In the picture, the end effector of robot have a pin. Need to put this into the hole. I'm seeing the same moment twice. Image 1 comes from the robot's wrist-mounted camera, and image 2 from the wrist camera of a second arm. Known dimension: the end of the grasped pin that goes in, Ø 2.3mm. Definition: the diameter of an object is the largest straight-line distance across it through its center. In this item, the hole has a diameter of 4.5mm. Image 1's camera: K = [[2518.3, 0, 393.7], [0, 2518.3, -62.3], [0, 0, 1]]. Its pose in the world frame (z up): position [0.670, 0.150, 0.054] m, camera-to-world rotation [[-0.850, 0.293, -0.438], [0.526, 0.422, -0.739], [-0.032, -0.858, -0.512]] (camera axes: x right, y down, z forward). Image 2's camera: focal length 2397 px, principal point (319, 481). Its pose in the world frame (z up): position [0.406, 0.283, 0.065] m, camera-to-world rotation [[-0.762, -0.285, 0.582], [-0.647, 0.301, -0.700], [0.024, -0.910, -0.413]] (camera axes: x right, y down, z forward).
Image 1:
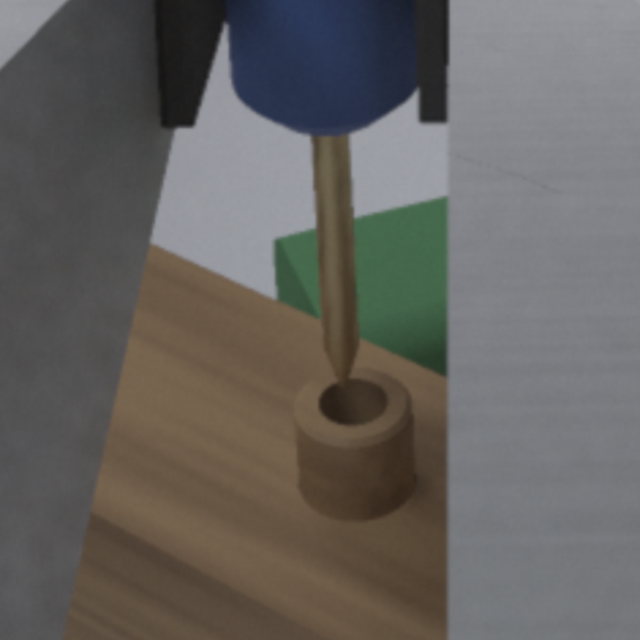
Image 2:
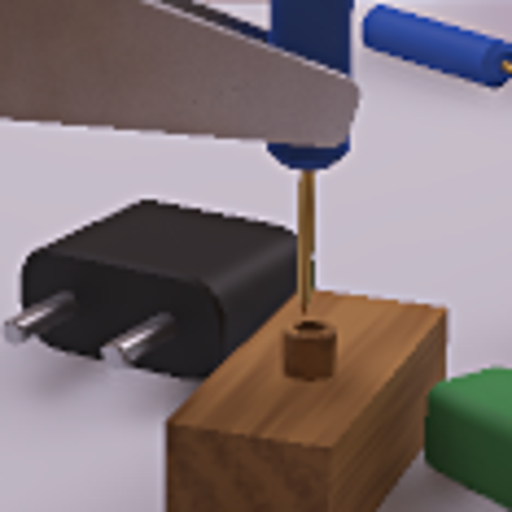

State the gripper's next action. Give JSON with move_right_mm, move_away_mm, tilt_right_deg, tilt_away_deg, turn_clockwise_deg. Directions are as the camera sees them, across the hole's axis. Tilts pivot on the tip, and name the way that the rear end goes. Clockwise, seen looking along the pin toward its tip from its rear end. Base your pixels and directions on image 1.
{"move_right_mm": 0.6, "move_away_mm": 0.6, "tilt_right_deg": 0, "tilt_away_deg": 0, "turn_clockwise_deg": 0}
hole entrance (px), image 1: (353, 402)
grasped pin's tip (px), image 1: (343, 386)
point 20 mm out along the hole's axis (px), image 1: (339, 148)
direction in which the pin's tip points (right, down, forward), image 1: [0.03, 0.86, 0.51]
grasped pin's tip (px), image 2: (304, 313)
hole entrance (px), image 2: (309, 327)
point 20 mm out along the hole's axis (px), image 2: (312, 191)
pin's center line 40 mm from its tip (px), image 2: (310, 35)
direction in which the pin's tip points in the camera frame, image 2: [-0.02, 0.91, 0.42]
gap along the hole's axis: 1.9 mm
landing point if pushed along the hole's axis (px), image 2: (303, 326)
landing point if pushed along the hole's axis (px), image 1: (344, 409)
